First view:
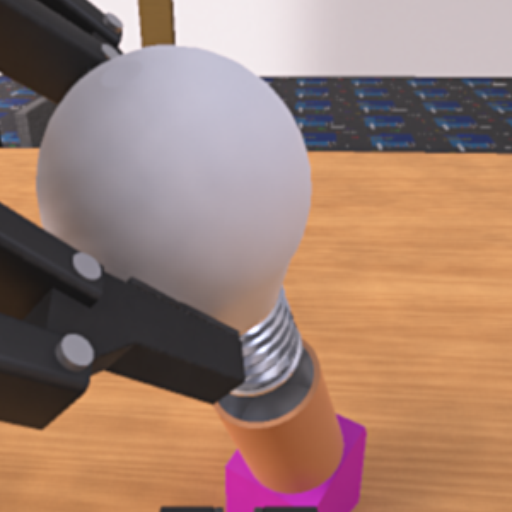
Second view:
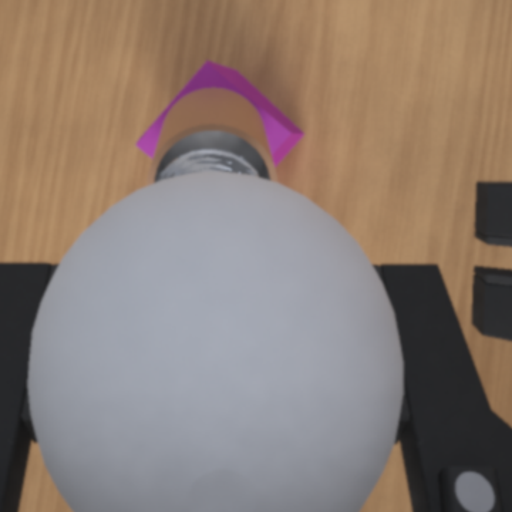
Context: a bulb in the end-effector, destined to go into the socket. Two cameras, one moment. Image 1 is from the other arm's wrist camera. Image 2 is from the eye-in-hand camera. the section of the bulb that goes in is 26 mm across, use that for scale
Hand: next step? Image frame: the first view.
Move the bulb 0.7 mm nearer to the camera. Then guide it straight in.

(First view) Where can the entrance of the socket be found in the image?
(262, 376)

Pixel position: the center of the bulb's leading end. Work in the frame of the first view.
(253, 354)

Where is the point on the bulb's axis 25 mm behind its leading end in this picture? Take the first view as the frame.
(225, 293)

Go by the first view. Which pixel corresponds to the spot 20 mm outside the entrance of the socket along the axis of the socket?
(242, 331)

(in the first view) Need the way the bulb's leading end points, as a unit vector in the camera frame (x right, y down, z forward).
[0.27, 0.60, 0.75]

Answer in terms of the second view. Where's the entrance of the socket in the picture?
(212, 187)

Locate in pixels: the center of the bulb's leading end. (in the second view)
(209, 202)

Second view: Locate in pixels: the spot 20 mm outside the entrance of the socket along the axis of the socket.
(211, 221)

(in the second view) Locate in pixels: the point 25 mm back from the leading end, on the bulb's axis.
(211, 253)

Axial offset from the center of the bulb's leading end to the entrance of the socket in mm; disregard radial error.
9.3 mm

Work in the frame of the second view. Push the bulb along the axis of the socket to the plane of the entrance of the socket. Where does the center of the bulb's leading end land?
(209, 187)

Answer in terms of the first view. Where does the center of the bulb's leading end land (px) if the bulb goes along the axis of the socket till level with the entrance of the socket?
(262, 374)
